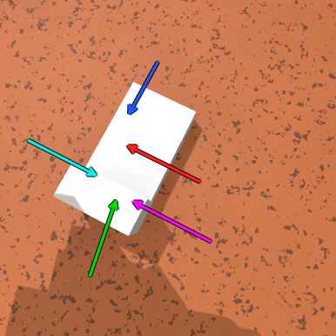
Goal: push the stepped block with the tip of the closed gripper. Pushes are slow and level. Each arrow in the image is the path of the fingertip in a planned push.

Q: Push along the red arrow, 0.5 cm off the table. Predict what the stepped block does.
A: It slides, and turns counterclockwise by about 35° (seen from above).
